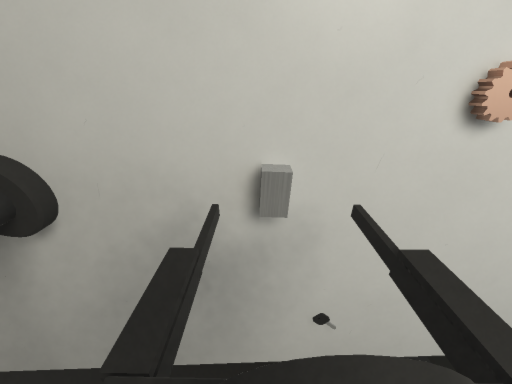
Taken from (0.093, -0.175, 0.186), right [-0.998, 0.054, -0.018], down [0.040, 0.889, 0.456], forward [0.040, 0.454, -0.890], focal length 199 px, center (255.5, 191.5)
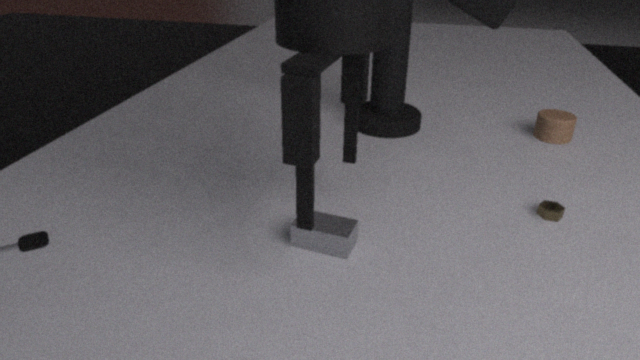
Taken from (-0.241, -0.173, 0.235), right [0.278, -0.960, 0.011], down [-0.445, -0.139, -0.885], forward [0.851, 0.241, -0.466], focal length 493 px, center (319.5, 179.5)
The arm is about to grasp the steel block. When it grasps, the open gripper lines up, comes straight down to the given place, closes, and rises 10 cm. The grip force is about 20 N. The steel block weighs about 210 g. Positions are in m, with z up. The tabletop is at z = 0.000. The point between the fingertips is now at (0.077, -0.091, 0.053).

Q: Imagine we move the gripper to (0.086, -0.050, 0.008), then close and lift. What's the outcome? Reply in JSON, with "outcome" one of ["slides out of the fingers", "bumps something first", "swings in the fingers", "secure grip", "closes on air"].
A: {"outcome": "closes on air"}

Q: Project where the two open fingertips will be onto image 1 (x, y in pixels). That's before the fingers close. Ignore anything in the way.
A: (224, 219) and (319, 220)

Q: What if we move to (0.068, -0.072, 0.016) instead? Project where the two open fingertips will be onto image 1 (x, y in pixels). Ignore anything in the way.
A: (238, 205) and (342, 205)

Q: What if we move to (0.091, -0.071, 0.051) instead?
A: (207, 229) and (330, 230)

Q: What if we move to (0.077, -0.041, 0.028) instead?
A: (230, 238) and (333, 239)

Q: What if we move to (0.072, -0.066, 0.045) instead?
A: (230, 228) and (348, 228)

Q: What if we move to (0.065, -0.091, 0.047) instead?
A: (235, 204) and (363, 205)

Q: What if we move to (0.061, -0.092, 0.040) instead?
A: (241, 199) and (365, 199)

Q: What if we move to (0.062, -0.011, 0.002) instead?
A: (249, 243) and (336, 244)
